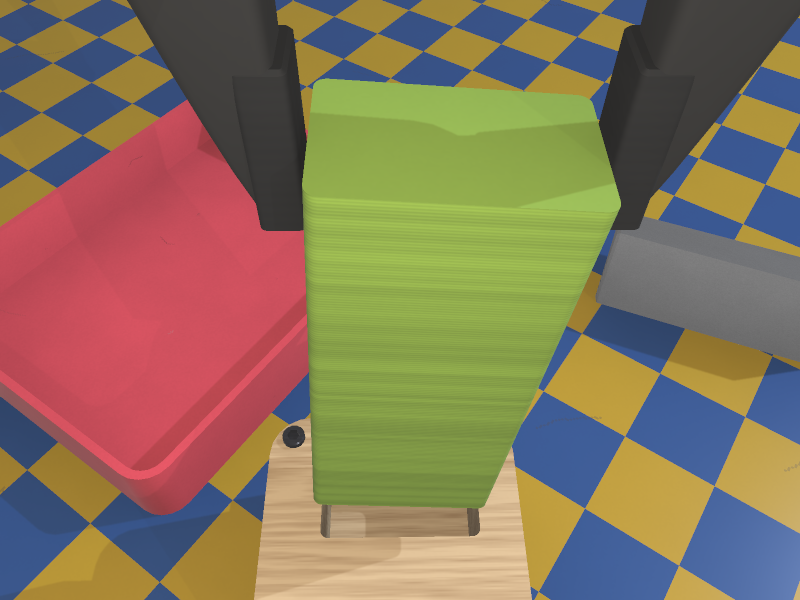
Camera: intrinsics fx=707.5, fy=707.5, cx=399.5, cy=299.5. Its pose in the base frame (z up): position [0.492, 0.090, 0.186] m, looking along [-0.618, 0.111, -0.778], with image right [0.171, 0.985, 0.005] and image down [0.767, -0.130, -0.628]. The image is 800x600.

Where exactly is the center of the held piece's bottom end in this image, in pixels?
(400, 458)
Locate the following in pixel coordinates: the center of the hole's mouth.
(399, 491)
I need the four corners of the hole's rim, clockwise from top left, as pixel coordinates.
(324, 450), (473, 448), (480, 536), (319, 538)
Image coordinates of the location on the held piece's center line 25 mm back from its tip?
(411, 398)
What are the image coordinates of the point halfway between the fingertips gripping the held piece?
(448, 206)
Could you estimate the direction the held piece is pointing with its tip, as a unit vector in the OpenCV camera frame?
[-0.08, 0.61, 0.79]
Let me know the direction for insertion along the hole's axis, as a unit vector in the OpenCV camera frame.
[0.00, 0.63, 0.78]
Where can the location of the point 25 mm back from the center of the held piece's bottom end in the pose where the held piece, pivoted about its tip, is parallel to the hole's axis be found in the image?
(400, 396)
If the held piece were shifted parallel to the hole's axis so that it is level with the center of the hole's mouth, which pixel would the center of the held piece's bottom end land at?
(399, 491)
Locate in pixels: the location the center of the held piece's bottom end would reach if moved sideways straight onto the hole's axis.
(400, 457)
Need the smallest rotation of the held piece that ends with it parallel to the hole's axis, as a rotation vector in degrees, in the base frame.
[4, -2, 0]
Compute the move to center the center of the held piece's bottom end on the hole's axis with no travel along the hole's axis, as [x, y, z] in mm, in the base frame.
[-0.1, 0.0, 0.0]
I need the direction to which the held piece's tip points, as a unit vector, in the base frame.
[-0.03, -0.07, -1.00]
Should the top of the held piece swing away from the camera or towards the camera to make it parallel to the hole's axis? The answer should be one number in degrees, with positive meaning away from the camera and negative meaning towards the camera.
1
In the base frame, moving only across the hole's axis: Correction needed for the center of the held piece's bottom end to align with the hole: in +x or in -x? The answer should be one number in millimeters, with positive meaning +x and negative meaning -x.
-0.1
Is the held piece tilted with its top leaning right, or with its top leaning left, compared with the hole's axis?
right
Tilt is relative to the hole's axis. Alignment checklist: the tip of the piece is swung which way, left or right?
left
